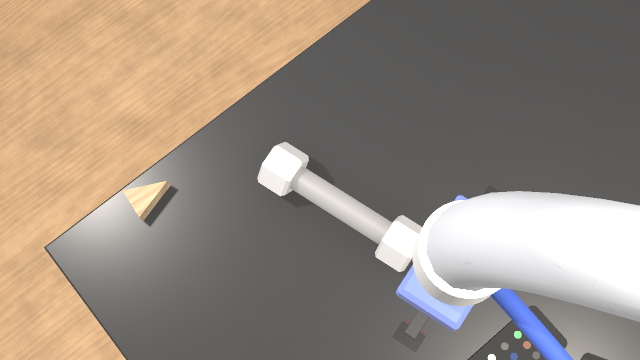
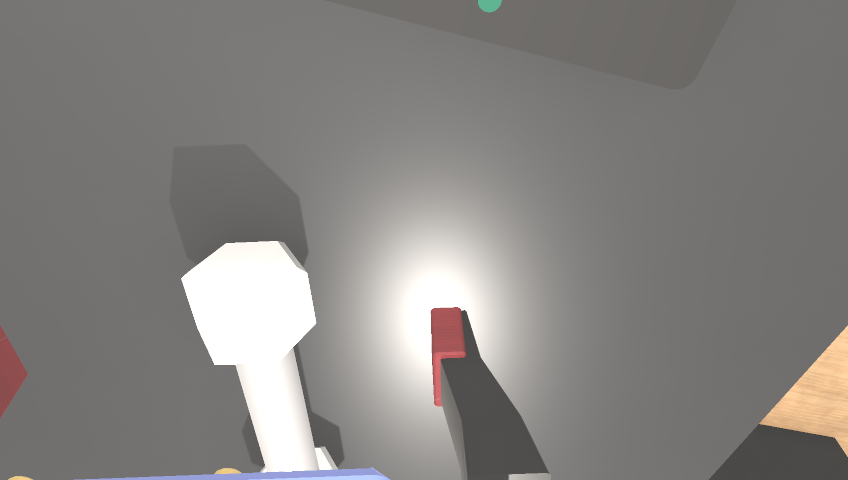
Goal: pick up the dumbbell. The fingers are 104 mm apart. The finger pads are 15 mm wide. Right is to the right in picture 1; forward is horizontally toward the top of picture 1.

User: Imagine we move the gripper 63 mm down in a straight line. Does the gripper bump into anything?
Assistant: No
